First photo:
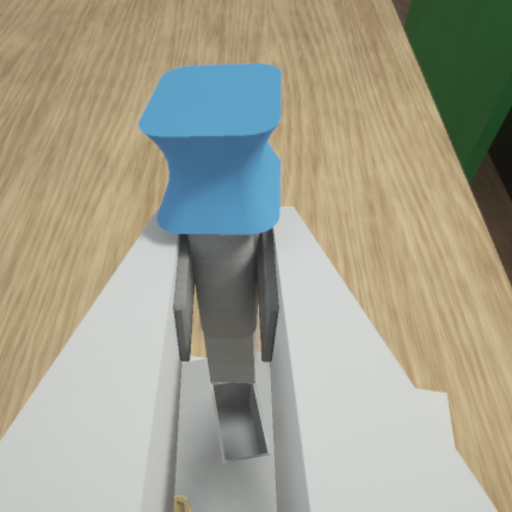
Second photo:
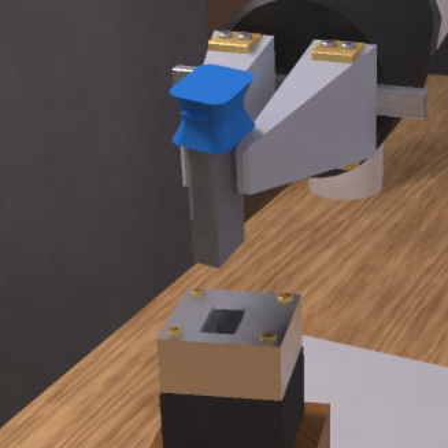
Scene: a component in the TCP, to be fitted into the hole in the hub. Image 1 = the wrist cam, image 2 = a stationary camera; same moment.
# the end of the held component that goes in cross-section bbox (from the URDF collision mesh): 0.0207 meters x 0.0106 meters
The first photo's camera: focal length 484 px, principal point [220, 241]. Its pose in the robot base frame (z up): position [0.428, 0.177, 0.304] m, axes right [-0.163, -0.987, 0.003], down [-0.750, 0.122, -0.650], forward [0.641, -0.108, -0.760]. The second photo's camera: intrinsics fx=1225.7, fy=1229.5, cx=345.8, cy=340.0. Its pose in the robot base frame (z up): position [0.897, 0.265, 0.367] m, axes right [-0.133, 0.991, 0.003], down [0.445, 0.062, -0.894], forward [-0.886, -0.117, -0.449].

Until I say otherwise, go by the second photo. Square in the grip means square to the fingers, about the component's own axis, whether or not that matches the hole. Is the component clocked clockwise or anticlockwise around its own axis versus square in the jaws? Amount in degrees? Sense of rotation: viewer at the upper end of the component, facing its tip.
5° clockwise
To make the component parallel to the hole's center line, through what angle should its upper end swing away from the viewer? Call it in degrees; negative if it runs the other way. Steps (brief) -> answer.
If it were straight, the component would be seen about 68° from end-on
It's seen about 57° from end-on
Its upper end leans 68 - 57 = 11° toward the viewer, so its tip points away from the viewer
Final answer: +11
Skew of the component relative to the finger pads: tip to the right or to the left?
Left
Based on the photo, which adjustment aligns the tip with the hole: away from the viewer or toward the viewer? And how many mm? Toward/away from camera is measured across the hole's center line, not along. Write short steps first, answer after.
The second photo: tip at [219, 251], hole at [224, 319]
The first photo: tip at [236, 349], hole at [239, 416]
Let g be the gap along the axis, d the offset away from the second photo's camera, and s the offset to the right in the second photo
s ≈ -0.7 mm
In the second photo it looks 25.1 mm out along the axis: 0.9 g + 0.43 d = 25.1
In the first photo it looks 15.9 mm out along the axis: 0.36 g - 0.81 d - 0.46 s = 15.9
Solving: g = 30.6 mm, d = -5.6 mm
Final answer: 5.6 mm away
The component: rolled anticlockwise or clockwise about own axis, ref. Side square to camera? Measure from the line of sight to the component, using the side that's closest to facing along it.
Clockwise
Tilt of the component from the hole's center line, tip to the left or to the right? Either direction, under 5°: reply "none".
none
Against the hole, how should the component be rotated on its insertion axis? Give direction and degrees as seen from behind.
Anticlockwise 15°
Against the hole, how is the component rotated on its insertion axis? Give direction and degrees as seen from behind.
Clockwise 15°
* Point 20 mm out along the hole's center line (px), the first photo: [241, 387]
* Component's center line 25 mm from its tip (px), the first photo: [230, 278]
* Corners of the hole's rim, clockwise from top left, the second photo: [215, 306], [245, 308], [233, 333], [202, 331]
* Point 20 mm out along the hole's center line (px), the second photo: [222, 271]
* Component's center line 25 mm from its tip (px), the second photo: [216, 193]
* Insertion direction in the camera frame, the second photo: [0.00, 0.89, 0.45]
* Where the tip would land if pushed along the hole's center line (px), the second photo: [222, 326]
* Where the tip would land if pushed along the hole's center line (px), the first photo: [233, 397]
